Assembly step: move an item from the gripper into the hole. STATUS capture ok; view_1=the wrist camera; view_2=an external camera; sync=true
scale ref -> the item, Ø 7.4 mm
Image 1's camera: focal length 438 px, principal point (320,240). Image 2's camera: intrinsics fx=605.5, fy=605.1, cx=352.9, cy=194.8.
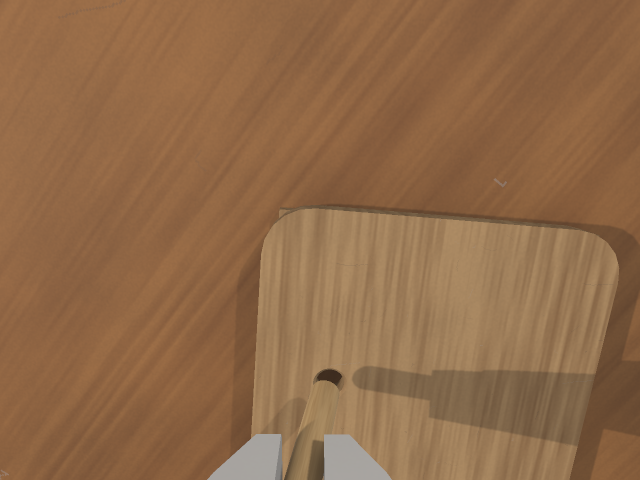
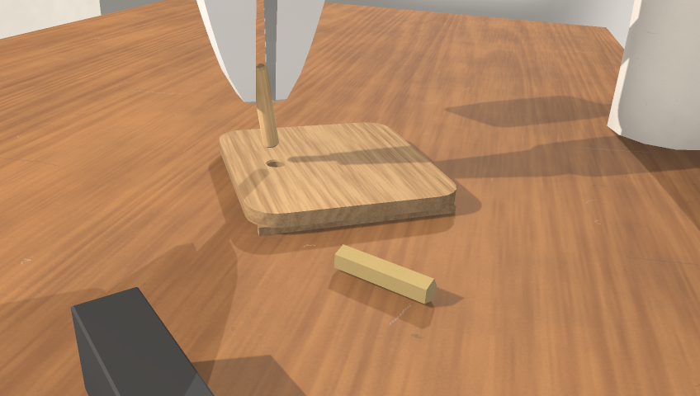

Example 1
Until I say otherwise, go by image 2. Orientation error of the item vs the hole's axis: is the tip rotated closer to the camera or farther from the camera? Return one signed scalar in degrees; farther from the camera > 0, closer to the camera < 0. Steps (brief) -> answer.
Tip at (271,145)
30 mm back along its center line: (261,84)
If it were straight, that would be at (270,81)
The difference has a component of 2.3 px closer to the camera
At about 0.6 px/mm, that's 2.3 / 0.6 = 3.8 mm
Its back end leans asin(3.8 / 30) = 7° that way, so its tip points farther from the camera
=> 7
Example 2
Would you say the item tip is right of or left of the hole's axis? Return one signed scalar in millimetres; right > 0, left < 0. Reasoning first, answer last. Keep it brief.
Tip at (271,145), hole at (276,163)
Gap along the axis ≈ 8.1 mm
Pushed straight in, it lands at (271,161)
Its miss has a component of 4.6 px left
Scale that way ≈ 2.16 px/mm
Offset = 4.6 / 2.16 = 2.1 mm
=> -2.1
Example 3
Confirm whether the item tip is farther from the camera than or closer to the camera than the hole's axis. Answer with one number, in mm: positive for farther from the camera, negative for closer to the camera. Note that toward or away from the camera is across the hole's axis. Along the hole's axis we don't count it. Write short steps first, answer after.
Image 2: tip at (271,145), hole at (276,163)
Image 1: tip at (325,390), hole at (330,384)
Let g be the gap along the axis, d the offset away from image 2's camera, and s the offset to the right in image 2
s ≈ -2.1 mm
In image 2 it looks 8.4 mm out along the axis: 0.92 g + 0.38 d = 8.4
In image 1 it looks 1.5 mm out along the axis: 0.52 g - 0.81 d + 0.28 s = 1.5
Solving: g = 8.1 mm, d = 2.6 mm
=> 2.6
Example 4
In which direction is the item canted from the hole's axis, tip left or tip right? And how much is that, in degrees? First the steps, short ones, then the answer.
Tip at (271,145)
30 mm back along its center line: (261,84)
If it were straight, that would be at (270,81)
The difference has a component of 9.5 px left
At about 2.3 px/mm, that's 9.5 / 2.3 = 4.1 mm
Its back end leans asin(4.1 / 30) = 8° that way, so its tip points right
=> Right, 8°
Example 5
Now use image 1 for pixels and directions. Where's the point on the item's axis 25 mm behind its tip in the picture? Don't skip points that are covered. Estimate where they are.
(306,465)
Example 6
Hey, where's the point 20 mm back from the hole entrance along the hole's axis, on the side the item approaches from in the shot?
(331,430)
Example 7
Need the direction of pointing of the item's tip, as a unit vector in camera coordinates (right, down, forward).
[0.17, -0.30, 0.94]
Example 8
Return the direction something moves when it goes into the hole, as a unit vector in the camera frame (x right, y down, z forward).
[0.00, -0.22, 0.97]
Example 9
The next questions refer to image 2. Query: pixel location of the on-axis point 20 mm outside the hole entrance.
(275,122)
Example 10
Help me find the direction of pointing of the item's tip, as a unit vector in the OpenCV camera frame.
[0.07, 0.83, 0.55]
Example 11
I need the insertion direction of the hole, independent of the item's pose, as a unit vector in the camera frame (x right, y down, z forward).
[-0.05, 0.90, 0.43]
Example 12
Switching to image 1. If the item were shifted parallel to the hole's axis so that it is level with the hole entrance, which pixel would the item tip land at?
(325,373)
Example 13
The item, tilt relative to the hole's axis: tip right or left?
Right
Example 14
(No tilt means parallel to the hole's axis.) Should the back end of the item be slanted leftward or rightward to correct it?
It should be slanted rightward.
